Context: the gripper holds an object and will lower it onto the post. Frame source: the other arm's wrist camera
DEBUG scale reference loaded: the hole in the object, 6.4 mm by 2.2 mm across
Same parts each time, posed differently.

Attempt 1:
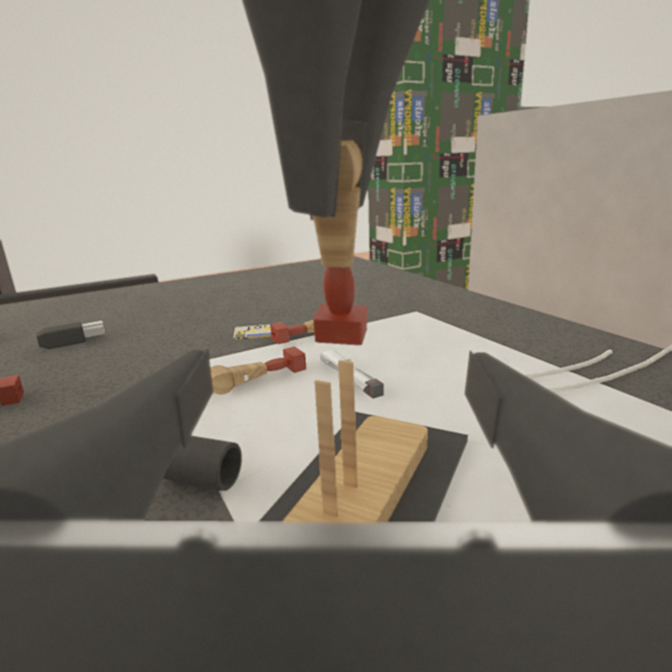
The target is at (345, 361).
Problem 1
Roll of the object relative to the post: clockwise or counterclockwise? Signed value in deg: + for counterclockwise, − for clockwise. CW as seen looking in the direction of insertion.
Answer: 14

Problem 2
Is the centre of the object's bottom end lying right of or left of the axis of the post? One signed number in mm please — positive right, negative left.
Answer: -1

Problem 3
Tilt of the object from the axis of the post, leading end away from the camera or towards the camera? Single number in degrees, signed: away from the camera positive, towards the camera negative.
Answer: 9

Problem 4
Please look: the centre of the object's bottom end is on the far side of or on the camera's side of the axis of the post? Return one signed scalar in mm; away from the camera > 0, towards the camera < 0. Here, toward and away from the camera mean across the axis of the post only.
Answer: 3

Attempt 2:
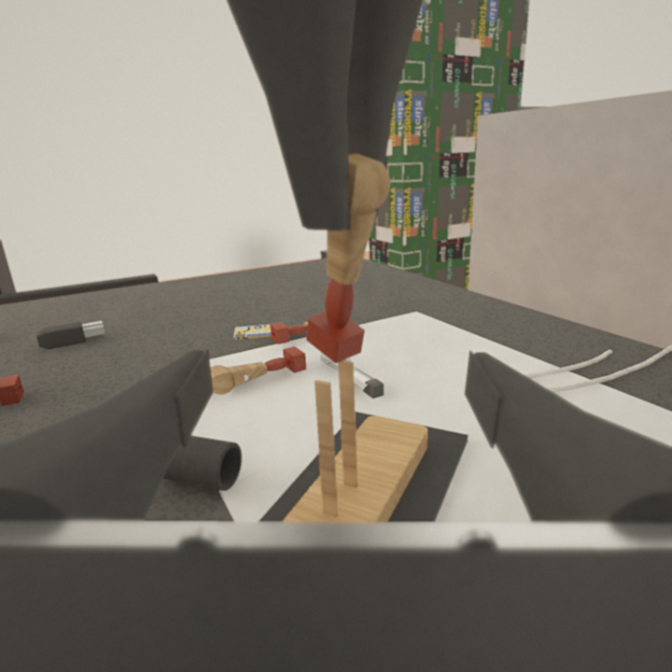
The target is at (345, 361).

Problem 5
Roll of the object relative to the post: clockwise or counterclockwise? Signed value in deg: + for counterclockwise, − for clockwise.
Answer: -23

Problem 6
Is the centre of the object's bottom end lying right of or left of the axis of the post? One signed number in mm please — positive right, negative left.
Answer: -4

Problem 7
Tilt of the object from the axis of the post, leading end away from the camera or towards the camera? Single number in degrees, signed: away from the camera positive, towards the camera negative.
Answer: 13

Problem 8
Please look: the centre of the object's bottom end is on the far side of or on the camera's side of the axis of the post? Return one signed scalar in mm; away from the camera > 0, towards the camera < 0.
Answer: 1

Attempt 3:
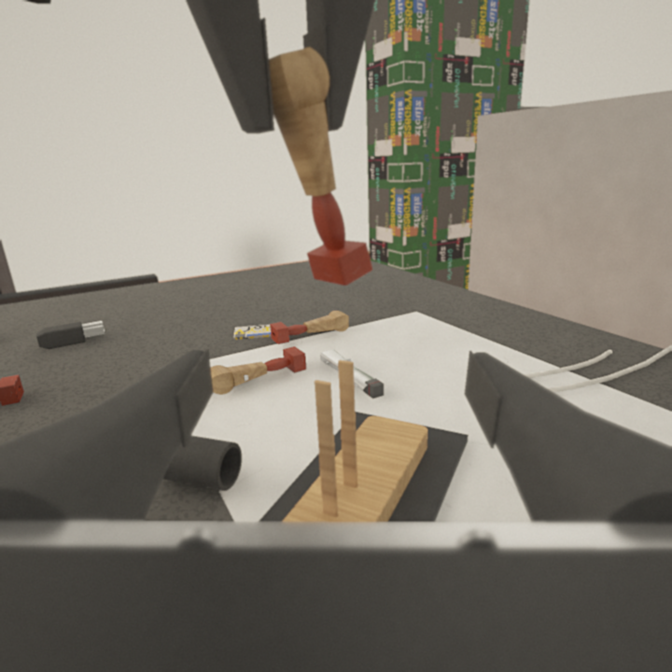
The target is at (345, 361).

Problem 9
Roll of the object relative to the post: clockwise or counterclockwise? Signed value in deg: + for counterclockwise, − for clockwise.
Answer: -24

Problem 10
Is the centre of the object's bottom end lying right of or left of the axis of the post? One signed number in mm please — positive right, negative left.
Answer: 0

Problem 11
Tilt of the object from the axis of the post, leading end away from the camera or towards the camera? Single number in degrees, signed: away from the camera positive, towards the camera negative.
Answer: 8

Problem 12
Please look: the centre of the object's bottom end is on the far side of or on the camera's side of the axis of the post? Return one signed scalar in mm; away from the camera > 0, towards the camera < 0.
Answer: -2

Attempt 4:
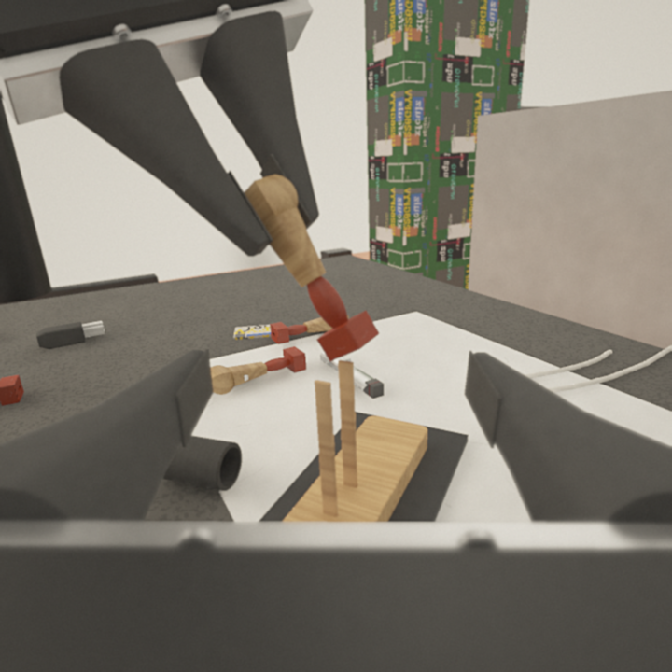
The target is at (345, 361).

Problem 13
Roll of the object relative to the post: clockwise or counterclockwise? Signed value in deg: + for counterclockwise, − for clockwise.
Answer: -13

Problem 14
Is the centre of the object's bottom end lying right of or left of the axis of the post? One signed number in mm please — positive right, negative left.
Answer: 3

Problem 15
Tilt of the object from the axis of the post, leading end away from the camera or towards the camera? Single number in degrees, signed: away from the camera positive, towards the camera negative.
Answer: -14

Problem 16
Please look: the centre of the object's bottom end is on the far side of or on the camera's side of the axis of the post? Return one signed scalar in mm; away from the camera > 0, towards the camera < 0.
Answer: -2

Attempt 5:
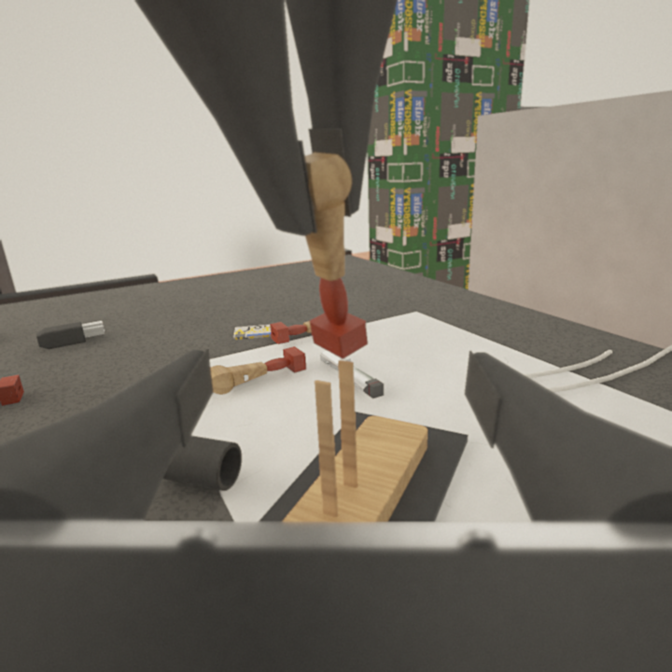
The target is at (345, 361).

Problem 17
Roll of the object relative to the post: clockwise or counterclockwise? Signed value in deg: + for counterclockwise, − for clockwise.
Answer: -24

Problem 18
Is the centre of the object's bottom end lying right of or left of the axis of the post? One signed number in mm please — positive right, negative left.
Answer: -2

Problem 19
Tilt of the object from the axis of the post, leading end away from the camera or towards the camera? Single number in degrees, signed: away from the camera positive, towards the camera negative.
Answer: 11

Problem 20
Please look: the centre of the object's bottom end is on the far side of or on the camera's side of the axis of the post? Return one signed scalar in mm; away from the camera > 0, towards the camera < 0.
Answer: 3

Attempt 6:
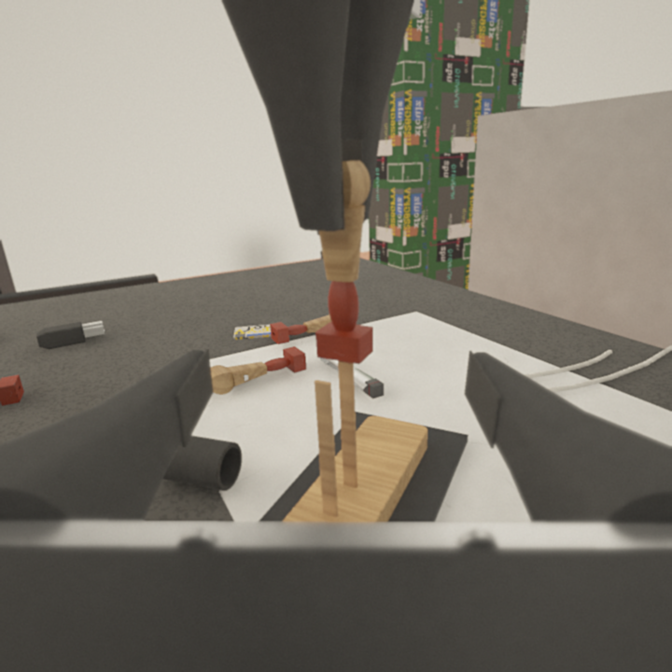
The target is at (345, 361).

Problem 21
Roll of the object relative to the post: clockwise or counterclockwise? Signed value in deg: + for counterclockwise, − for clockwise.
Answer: 0

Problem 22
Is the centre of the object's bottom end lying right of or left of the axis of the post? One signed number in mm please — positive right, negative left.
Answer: 0

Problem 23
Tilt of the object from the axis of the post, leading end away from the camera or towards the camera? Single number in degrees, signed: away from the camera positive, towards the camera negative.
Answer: 0

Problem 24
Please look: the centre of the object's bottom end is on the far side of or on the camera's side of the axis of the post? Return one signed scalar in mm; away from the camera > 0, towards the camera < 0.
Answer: 0

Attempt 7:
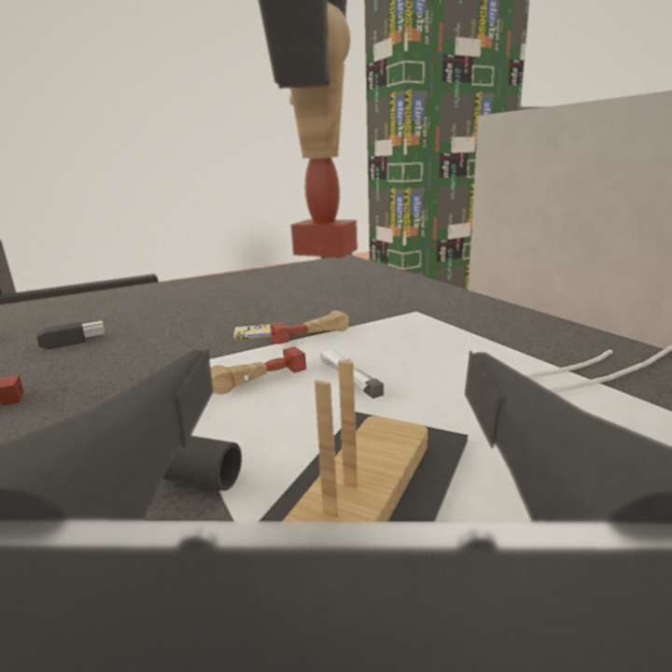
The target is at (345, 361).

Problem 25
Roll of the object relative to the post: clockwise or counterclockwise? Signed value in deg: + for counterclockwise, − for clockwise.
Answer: 2

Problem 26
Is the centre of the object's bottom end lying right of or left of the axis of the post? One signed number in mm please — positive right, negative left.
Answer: -5

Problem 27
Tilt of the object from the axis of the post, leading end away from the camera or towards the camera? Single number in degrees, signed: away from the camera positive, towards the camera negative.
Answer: 1

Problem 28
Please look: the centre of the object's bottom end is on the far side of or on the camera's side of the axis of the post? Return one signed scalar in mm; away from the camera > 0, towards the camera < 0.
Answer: -8

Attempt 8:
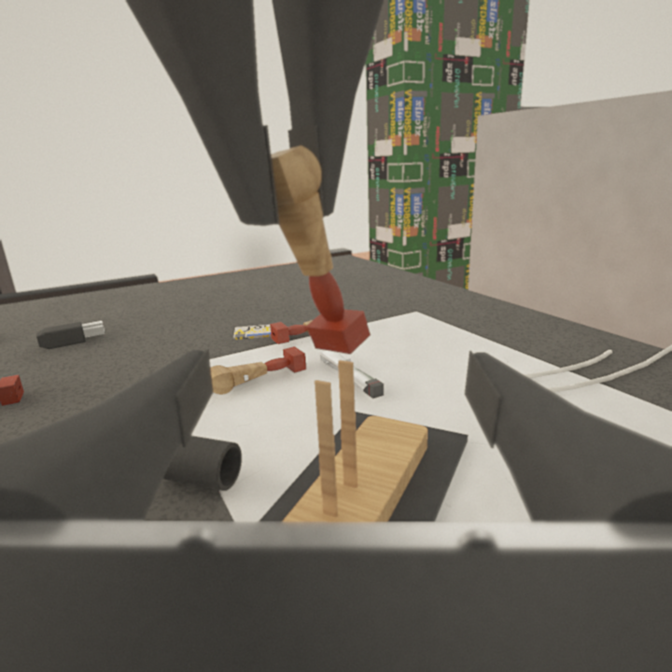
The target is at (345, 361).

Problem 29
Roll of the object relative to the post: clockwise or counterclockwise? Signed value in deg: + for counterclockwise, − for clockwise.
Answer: -14

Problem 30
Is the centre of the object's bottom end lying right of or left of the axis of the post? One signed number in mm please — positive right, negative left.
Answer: -1

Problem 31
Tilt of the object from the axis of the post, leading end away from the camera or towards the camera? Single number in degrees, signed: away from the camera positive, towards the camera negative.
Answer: 8

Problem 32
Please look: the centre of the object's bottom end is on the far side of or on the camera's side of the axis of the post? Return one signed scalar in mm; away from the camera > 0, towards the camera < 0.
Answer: -2
